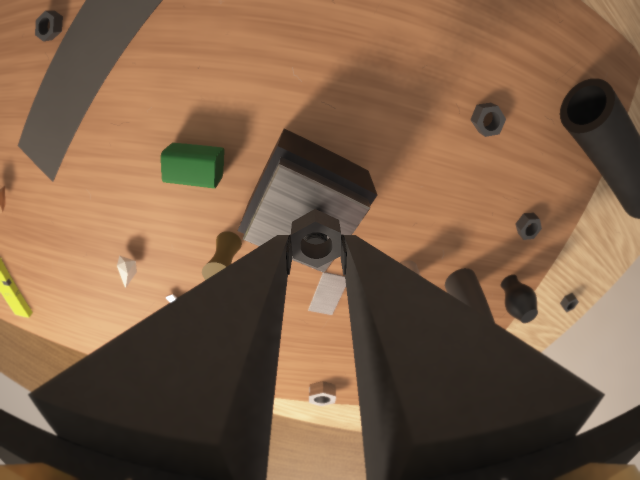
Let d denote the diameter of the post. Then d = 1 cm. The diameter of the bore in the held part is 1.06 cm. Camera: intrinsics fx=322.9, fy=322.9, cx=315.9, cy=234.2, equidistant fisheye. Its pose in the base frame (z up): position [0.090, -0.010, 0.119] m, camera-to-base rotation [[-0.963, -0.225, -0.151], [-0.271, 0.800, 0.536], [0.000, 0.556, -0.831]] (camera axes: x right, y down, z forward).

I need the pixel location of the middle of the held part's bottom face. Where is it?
(316, 231)
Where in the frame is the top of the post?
(315, 247)
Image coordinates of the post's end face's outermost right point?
(327, 247)
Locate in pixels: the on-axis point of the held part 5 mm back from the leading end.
(316, 239)
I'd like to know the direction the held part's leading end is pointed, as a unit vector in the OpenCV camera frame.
[-0.01, -0.55, 0.84]
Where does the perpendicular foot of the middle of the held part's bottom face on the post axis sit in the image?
(315, 261)
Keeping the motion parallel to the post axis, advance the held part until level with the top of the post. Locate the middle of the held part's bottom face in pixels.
(316, 218)
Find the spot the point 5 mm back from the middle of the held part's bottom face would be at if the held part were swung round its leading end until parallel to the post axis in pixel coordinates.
(316, 240)
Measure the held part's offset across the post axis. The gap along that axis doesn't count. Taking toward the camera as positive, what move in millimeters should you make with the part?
-13.2 mm
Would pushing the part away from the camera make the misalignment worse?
No
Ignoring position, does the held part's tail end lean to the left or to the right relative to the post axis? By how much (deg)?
1 degree right
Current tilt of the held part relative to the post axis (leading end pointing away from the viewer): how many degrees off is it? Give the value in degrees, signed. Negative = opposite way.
1
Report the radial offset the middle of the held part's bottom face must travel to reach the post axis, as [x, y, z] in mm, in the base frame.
[-3.3, 12.8, 0.0]
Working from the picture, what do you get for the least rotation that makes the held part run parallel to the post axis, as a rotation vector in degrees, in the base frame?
[-1, 1, 0]
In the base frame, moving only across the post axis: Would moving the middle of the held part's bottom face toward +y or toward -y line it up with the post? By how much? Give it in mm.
12.8 mm +y
